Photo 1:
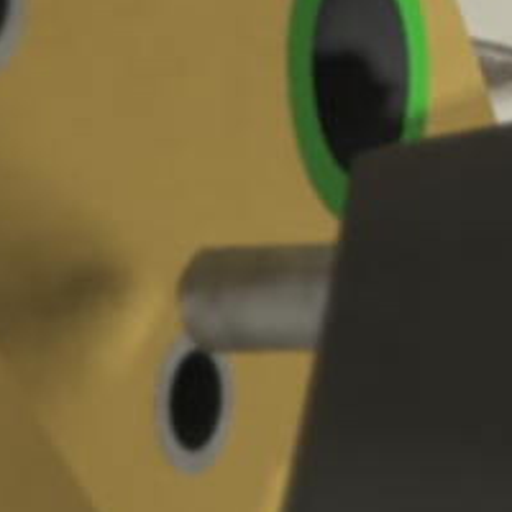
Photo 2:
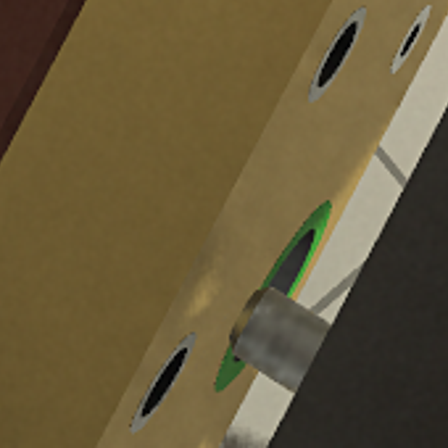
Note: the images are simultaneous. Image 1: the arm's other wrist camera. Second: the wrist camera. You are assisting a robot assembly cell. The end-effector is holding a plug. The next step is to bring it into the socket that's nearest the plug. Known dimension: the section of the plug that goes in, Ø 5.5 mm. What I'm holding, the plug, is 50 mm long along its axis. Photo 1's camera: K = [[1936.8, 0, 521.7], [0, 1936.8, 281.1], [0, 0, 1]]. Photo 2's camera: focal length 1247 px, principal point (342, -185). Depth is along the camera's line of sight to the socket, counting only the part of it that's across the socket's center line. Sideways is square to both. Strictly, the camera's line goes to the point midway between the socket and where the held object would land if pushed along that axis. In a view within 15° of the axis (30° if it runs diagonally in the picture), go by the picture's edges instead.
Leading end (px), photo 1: (193, 300)
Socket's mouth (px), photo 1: (195, 400)
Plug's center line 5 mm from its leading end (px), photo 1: (281, 298)
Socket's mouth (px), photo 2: (163, 381)
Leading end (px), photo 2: (242, 313)
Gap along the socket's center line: 2.8 mm
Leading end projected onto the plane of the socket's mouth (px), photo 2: (212, 293)
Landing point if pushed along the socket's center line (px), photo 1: (146, 299)
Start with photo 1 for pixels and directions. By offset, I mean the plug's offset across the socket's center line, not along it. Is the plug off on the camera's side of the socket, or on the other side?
the camera's side
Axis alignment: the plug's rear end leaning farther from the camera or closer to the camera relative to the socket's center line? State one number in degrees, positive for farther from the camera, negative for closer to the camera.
3
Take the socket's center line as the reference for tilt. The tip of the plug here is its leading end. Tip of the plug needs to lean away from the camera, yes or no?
Yes
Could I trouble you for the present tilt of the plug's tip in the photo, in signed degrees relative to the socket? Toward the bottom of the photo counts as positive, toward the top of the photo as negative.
+3°
